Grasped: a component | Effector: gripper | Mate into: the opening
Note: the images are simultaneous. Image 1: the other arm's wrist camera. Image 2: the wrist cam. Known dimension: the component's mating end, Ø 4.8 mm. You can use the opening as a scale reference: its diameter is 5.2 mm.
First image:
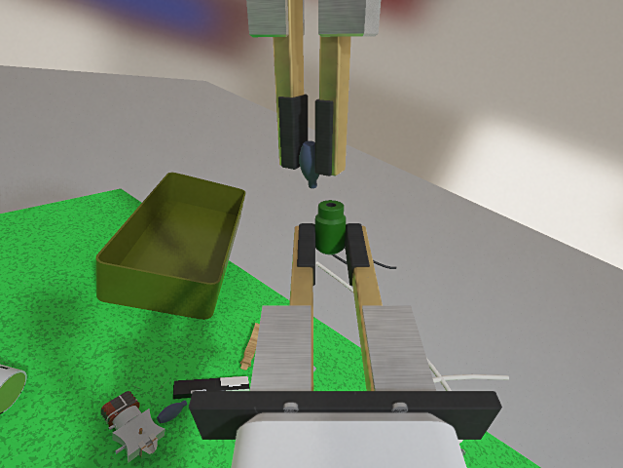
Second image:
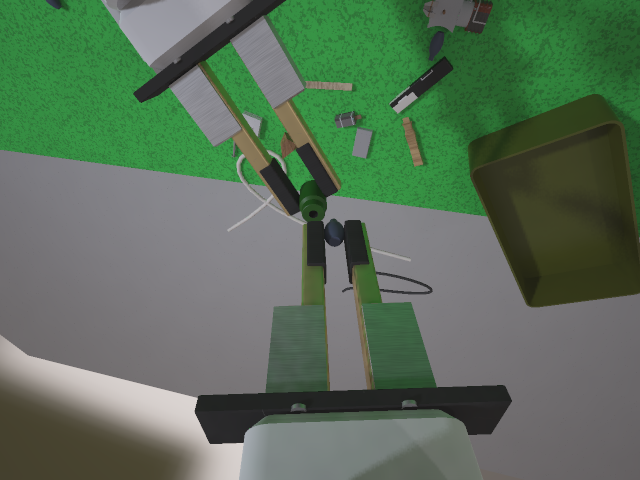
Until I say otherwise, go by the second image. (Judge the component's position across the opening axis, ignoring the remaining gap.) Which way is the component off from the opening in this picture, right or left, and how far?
Right, 11.6 mm
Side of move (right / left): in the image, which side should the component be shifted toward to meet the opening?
Left
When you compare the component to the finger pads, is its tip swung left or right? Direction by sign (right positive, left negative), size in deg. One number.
+2
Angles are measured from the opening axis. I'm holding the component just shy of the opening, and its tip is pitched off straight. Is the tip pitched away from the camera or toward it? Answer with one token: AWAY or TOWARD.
AWAY
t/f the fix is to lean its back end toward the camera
false
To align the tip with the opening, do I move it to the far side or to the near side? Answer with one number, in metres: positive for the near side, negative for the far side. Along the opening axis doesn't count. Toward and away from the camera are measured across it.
+0.0007
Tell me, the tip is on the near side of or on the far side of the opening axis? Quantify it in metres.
Far side, 0.0007 m
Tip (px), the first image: [312, 186]
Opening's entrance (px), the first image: [331, 204]
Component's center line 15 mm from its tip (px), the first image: [310, 161]
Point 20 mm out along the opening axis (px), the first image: [332, 169]
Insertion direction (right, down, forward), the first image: [-0.01, 0.88, 0.48]
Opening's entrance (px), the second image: [313, 214]
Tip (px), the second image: [333, 222]
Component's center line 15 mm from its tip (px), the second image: [334, 233]
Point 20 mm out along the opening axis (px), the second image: [313, 234]
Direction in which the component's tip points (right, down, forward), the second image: [0.01, -0.45, 0.89]
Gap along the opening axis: 0.0083 m
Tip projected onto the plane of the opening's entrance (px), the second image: [332, 214]
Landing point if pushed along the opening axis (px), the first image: [312, 200]
